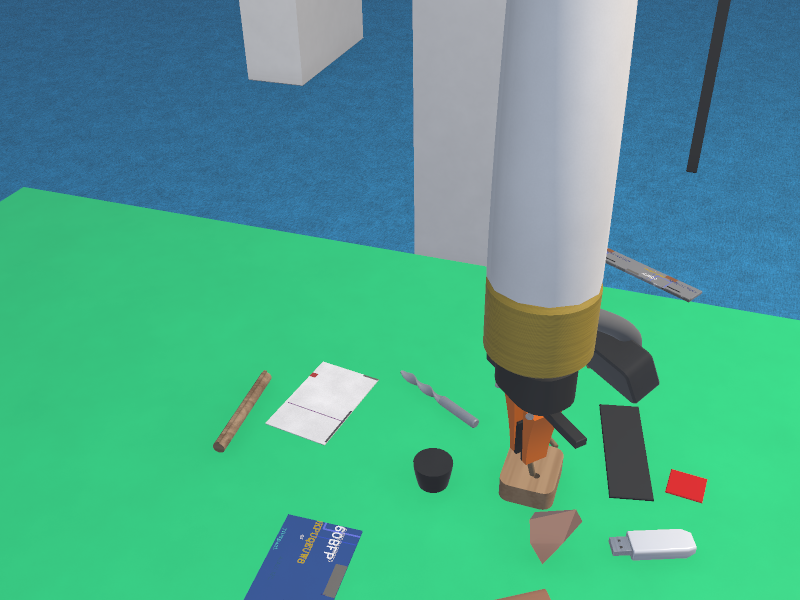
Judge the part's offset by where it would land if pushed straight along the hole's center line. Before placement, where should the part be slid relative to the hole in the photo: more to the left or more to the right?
It should be slid more to the right.

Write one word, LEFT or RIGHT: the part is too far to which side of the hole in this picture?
LEFT

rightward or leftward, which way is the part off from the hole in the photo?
leftward

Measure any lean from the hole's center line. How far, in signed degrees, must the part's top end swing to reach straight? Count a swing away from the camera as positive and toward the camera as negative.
+18°

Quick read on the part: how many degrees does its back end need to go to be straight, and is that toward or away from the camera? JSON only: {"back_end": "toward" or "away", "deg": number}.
{"back_end": "away", "deg": 18}

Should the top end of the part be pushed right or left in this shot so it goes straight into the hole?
Right.

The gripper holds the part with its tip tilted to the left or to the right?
The tip is tilted to the right.

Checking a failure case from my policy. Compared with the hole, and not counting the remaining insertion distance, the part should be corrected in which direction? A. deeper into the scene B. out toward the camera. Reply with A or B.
A
